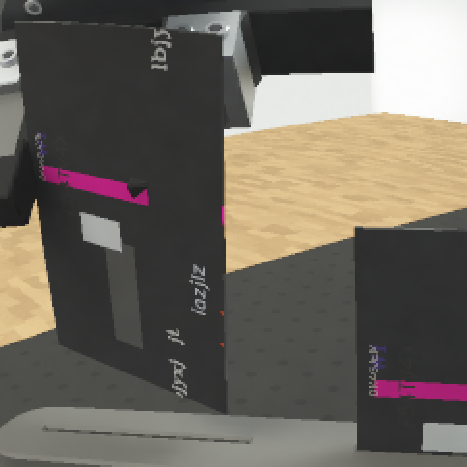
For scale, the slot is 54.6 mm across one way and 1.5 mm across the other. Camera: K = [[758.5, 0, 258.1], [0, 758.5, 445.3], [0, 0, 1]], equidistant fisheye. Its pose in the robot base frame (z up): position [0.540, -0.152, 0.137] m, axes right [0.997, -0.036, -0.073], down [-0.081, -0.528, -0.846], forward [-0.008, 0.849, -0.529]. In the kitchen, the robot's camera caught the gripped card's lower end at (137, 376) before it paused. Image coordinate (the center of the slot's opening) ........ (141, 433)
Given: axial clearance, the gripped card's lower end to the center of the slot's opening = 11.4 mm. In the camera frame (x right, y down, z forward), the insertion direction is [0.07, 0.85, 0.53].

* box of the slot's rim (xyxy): [47, 426, 246, 441]
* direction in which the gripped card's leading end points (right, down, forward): [-0.01, 0.74, 0.67]
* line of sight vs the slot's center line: 60 degrees
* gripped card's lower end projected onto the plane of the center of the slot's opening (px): (144, 416)
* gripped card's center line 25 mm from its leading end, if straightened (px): (122, 282)
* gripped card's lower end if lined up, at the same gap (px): (134, 393)
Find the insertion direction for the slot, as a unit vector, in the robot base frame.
[0.00, 0.00, -1.00]
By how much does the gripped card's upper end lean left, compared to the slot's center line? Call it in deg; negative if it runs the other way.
-2
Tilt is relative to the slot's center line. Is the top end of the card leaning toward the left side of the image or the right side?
Right side
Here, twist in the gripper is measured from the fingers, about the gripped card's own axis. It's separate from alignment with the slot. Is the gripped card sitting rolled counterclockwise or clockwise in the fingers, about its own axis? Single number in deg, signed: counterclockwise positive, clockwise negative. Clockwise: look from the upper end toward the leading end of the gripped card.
-24
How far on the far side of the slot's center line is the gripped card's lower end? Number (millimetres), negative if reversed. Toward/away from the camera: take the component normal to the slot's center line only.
+9
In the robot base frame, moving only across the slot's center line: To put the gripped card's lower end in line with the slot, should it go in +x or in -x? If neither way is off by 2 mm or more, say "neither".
neither
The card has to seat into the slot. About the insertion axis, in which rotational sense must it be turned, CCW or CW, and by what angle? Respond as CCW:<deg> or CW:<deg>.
CCW:19
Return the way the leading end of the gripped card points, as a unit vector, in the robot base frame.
[-0.08, 0.18, -0.98]
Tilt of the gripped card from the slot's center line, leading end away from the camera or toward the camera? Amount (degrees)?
11 degrees away
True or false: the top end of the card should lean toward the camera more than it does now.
False
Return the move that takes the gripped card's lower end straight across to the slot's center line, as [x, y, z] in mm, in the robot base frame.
[0.3, -8.7, 0.0]
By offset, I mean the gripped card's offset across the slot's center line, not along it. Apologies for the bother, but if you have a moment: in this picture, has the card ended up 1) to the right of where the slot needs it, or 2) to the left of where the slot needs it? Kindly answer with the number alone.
1
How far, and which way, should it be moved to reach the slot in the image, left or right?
1 mm left
